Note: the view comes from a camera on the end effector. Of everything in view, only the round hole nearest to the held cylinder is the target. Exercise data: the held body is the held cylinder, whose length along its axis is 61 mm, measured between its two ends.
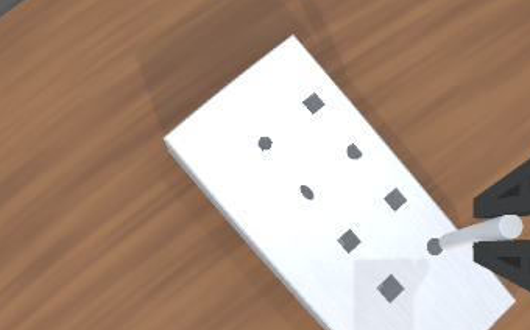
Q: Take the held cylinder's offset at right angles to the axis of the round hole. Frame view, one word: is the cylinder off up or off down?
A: up
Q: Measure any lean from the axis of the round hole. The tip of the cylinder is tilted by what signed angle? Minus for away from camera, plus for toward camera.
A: -8°
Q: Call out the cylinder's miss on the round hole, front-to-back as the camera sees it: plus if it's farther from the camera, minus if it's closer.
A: -3.3 mm
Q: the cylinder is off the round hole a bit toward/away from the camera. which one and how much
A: toward, 3.3 mm
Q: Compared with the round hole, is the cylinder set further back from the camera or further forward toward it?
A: Further forward
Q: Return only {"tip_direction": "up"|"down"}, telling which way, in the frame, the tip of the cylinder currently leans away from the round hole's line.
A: {"tip_direction": "down"}
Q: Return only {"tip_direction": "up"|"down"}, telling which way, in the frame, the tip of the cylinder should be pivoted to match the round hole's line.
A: {"tip_direction": "up"}
